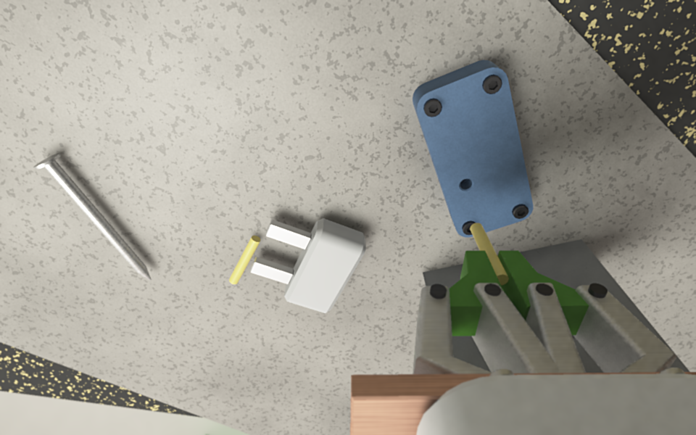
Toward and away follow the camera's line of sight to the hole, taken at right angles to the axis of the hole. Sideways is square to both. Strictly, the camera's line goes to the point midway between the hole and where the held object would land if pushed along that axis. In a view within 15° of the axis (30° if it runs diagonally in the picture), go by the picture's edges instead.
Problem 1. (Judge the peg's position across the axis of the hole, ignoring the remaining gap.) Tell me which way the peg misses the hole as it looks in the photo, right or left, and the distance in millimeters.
Left, 3.7 millimeters
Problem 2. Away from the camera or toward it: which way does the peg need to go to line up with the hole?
toward
